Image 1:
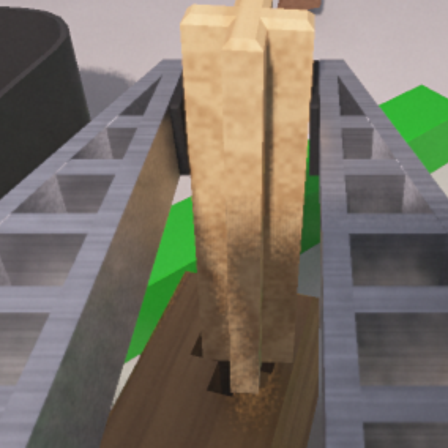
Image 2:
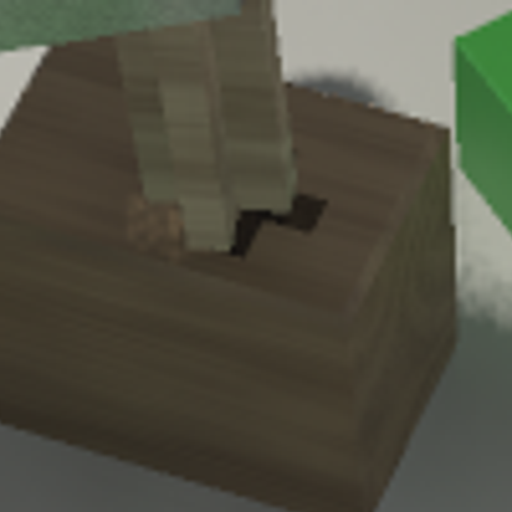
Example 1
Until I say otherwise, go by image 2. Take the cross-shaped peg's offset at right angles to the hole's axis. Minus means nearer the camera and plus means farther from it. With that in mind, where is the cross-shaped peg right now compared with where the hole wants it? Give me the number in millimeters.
-2.9 mm
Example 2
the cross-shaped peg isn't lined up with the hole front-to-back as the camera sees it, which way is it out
forward, toward the camera
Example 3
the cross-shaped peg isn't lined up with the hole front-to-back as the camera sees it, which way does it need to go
back, away from the camera
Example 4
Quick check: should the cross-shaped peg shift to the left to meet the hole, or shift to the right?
It should shift to the right.
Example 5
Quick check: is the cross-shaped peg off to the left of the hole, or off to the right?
It's off to the left.
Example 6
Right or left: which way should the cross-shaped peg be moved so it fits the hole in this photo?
right
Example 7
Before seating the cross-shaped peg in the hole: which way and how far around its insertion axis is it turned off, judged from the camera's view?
counterclockwise 13°
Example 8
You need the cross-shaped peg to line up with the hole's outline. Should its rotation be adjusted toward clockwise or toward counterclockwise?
It should be adjusted toward clockwise.
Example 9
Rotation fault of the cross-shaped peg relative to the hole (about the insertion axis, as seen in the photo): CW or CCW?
CCW
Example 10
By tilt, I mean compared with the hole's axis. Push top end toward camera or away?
away
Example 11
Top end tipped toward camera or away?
toward
